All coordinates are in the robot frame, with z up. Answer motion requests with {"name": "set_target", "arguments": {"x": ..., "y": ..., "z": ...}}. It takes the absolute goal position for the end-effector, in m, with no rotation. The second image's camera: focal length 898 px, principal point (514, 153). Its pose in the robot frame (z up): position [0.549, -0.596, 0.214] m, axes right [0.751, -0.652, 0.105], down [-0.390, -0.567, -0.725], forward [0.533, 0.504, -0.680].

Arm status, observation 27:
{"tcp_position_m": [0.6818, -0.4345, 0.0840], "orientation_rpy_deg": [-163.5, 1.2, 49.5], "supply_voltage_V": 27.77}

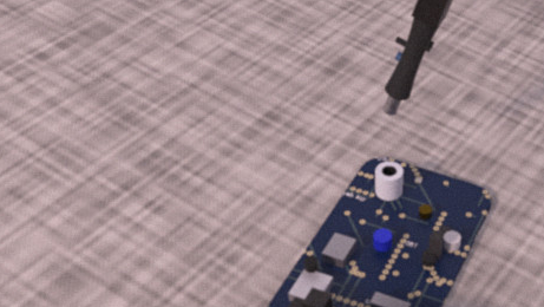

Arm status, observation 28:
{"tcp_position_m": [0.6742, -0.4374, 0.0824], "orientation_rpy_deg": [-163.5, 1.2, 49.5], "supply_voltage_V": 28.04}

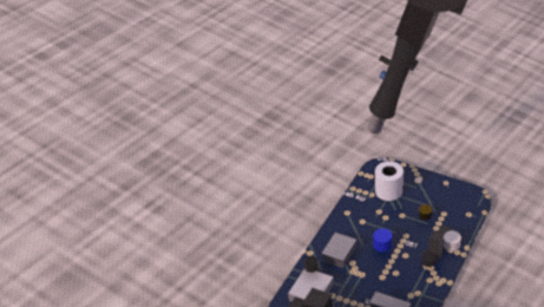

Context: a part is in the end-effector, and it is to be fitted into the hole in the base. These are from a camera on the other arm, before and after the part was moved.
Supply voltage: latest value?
28.04 V
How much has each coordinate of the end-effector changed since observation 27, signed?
[-0.0076, -0.0029, -0.0016]
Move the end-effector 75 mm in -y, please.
{"name": "set_target", "arguments": {"x": 0.6742, "y": -0.5124, "z": 0.0824}}
